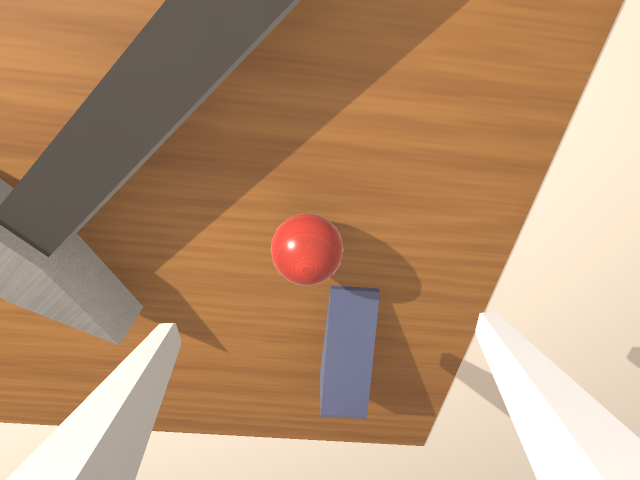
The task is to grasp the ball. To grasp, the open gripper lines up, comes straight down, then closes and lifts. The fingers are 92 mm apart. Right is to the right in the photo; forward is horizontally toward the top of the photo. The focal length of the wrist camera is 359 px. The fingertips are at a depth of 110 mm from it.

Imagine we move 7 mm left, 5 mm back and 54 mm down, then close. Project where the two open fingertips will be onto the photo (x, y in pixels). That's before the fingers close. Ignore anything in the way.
[206, 251] and [412, 244]

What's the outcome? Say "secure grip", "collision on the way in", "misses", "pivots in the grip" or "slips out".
secure grip

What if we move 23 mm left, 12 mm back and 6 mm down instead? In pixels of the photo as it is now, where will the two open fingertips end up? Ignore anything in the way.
[122, 345] and [393, 337]

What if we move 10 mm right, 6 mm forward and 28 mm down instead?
[226, 265] and [477, 256]

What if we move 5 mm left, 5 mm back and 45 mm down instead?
[204, 263] and [421, 256]

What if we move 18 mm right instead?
[235, 331] and [534, 321]

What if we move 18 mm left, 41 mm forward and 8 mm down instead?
[93, 200] and [432, 188]

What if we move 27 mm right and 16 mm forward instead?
[262, 290] and [584, 279]
